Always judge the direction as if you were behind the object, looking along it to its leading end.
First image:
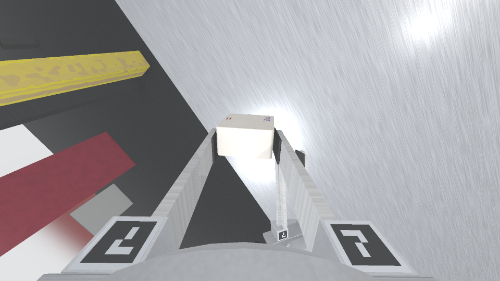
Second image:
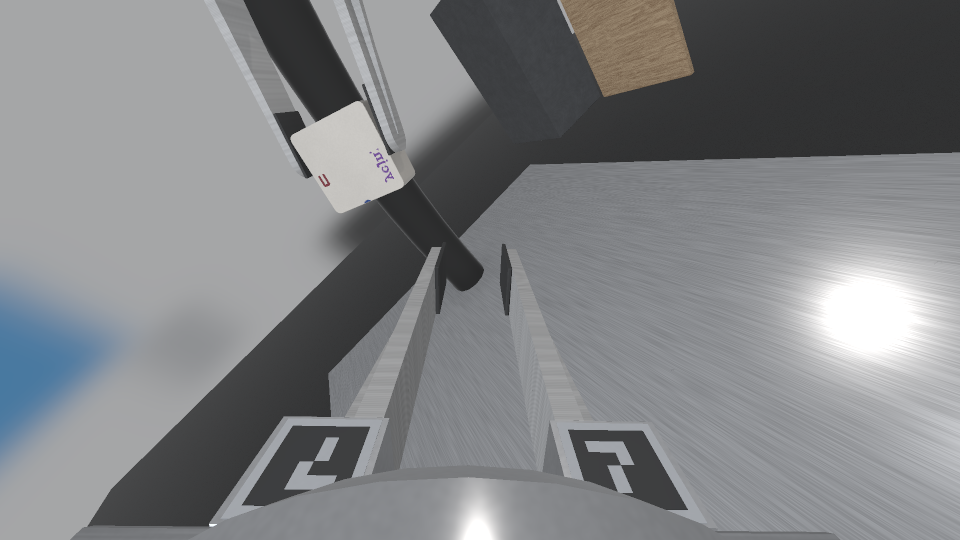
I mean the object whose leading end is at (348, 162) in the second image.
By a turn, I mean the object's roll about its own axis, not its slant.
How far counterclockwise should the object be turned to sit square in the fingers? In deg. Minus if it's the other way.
8
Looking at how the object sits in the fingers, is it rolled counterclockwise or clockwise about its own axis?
clockwise
